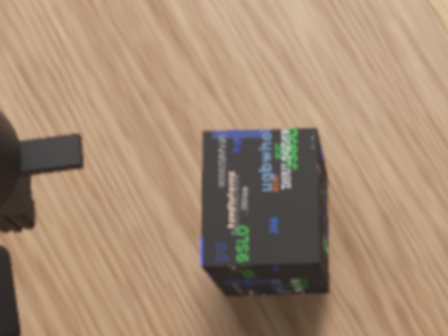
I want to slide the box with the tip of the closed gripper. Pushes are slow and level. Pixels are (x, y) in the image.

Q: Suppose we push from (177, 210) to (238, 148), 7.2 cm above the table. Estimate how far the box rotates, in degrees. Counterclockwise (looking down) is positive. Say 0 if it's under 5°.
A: -29
